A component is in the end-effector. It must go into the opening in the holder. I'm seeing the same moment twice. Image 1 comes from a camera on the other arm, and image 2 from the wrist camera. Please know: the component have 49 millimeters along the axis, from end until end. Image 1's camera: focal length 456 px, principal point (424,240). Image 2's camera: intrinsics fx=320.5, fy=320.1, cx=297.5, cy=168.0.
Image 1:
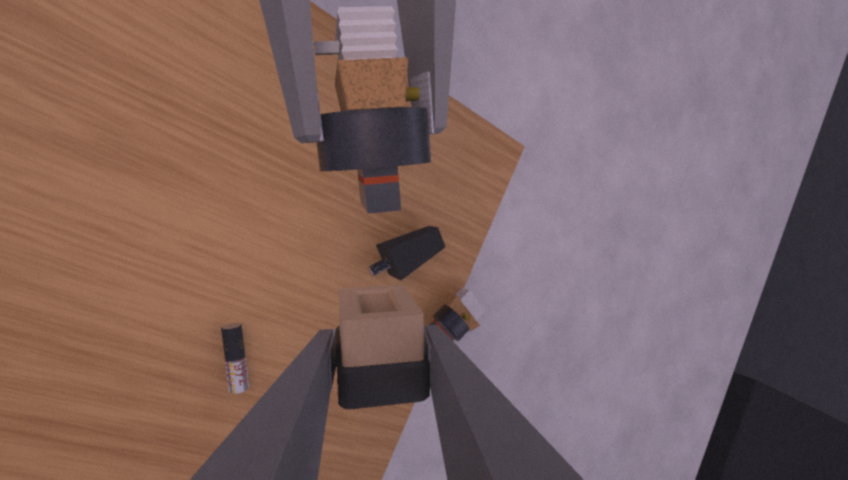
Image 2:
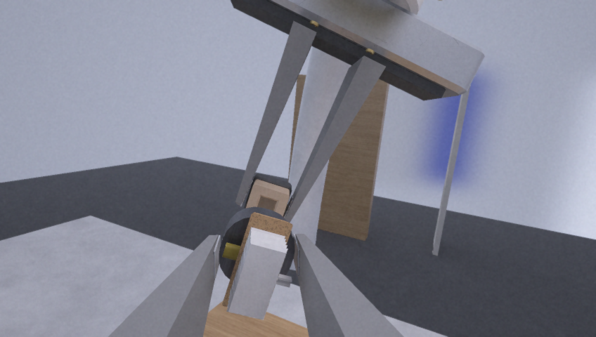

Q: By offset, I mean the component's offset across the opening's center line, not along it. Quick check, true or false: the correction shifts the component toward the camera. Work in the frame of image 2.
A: False
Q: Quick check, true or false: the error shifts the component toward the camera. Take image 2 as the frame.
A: True
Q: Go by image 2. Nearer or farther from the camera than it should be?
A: nearer
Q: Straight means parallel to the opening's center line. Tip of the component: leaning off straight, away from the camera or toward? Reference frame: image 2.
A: Away
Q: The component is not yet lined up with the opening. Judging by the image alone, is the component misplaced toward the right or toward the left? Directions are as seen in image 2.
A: Toward the left
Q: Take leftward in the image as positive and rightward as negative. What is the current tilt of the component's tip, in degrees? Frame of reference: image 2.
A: 5°
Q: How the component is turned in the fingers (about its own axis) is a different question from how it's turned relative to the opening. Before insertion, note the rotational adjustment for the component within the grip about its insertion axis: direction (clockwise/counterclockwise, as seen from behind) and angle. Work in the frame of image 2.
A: Counterclockwise, 17°
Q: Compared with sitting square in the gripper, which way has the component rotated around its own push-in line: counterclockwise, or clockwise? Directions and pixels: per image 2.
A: It has rotated clockwise, by 17 degrees.
